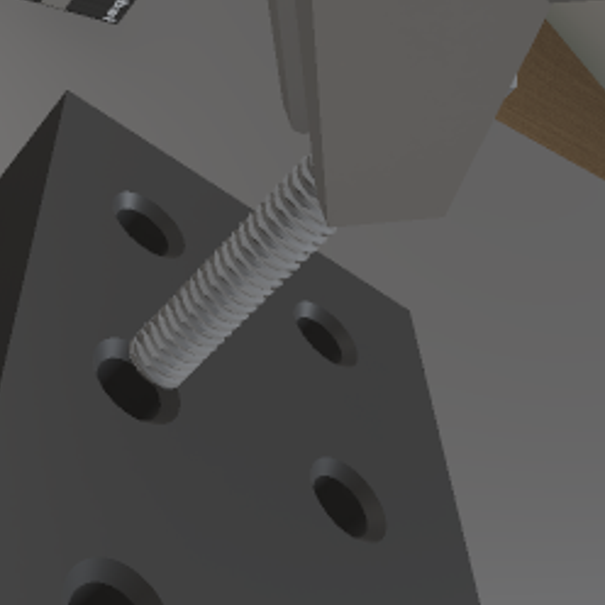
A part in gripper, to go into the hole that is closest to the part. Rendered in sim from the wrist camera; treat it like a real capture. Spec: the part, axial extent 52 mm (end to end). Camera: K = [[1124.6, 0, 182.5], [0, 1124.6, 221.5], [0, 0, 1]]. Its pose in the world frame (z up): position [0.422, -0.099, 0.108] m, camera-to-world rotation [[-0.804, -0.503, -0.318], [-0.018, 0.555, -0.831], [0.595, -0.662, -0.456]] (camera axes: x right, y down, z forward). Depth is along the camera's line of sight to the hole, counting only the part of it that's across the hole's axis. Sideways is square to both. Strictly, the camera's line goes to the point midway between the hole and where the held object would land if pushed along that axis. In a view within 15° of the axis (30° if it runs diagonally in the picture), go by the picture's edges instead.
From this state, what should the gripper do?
It's lined up and straight, so guide it straight in.

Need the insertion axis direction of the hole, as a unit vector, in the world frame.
[0.00, 0.00, -1.00]

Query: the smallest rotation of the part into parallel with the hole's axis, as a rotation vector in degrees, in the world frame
[0, 0, 0]

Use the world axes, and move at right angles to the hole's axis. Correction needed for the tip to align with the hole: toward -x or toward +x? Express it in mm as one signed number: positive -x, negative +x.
-0.1

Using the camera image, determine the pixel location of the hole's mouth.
(137, 380)

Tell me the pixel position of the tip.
(154, 363)

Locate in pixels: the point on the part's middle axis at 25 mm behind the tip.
(291, 223)

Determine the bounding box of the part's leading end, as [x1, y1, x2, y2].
[127, 337, 180, 390]

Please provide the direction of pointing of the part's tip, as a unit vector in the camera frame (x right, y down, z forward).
[-0.60, 0.66, 0.46]

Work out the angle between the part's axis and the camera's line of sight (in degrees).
56°

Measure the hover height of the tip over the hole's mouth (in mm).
3.3 mm

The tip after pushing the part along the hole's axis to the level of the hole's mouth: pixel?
(137, 380)
